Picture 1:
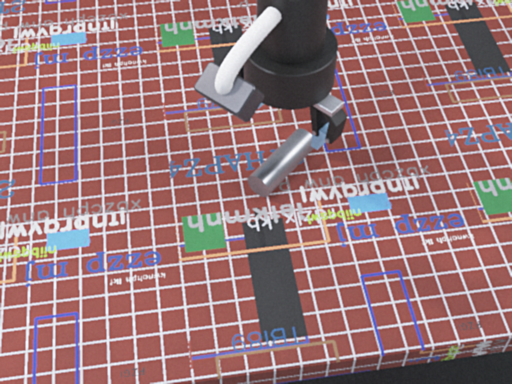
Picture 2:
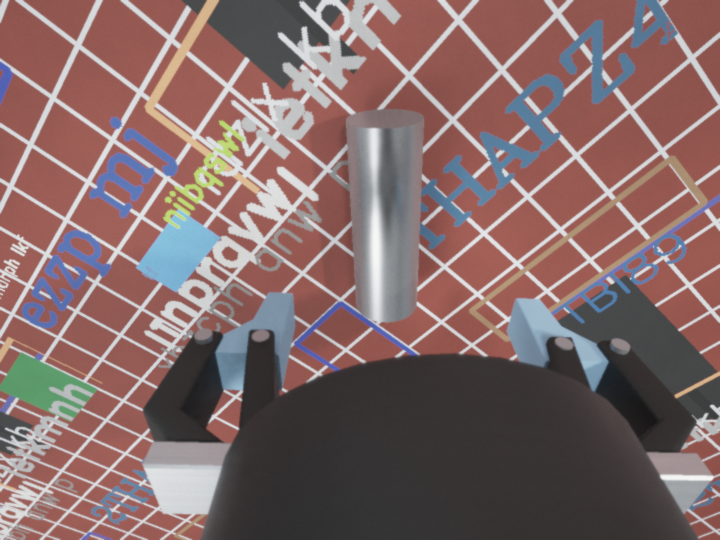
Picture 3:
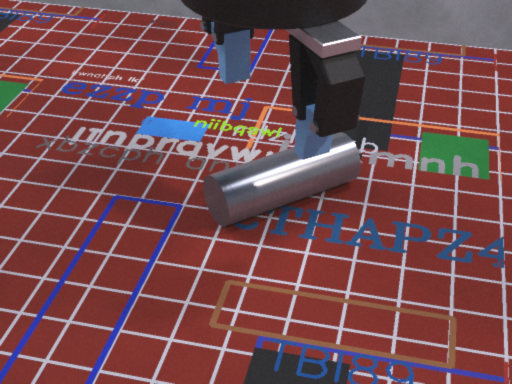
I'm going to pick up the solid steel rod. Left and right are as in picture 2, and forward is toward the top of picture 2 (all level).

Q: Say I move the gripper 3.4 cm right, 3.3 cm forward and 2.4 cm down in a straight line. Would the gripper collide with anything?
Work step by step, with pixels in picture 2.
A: Path of the gripper's tip: (402, 313) to (504, 188)
Height above the table: 5.7 cm to 3.3 cm
Nothing is in the way.
Answer: No.
